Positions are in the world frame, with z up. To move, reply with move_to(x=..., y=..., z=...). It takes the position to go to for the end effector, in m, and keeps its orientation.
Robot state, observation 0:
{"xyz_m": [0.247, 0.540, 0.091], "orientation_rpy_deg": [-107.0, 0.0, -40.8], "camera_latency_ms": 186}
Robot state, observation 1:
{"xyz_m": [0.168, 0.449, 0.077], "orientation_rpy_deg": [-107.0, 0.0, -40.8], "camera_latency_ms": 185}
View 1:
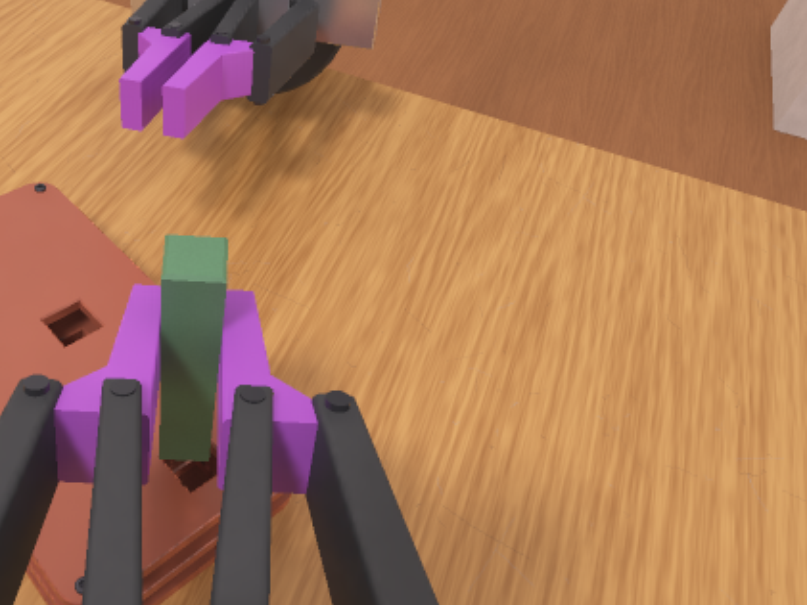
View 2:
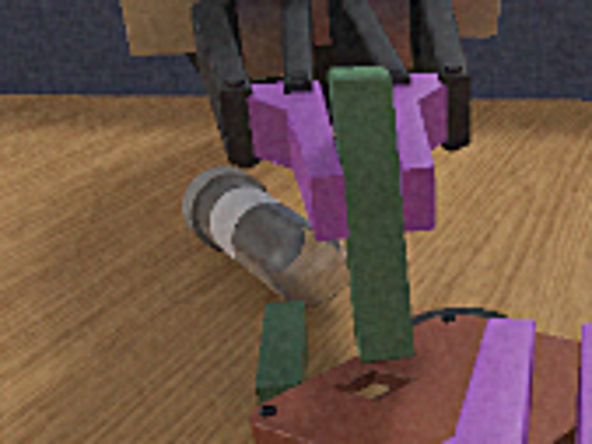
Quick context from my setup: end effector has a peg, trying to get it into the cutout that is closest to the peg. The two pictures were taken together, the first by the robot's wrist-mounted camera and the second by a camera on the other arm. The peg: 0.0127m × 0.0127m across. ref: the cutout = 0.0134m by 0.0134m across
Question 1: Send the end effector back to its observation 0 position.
move_to(x=0.247, y=0.540, z=0.091)

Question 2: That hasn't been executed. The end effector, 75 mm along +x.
move_to(x=0.243, y=0.449, z=0.077)
